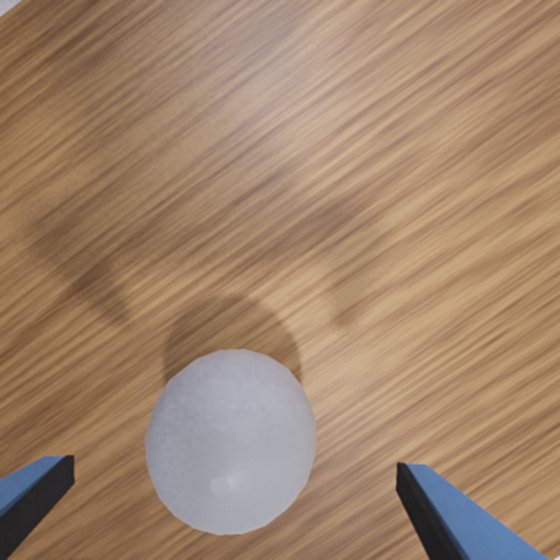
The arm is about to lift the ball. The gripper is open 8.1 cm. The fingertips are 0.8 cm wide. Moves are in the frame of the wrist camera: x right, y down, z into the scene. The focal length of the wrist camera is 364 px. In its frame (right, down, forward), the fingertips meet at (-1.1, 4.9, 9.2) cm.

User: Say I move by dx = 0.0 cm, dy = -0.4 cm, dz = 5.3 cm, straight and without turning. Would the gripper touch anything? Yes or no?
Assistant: No

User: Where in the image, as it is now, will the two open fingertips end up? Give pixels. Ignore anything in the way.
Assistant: (150, 390) and (353, 395)
